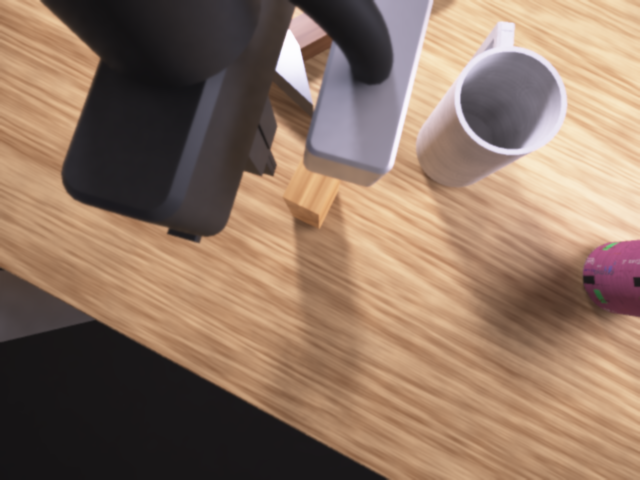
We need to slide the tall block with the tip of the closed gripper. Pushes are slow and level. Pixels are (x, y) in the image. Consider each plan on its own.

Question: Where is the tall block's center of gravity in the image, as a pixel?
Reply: [314, 192]

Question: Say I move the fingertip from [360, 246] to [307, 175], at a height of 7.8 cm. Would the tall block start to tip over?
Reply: Yes.

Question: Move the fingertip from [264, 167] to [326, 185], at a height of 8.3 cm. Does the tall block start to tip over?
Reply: Yes
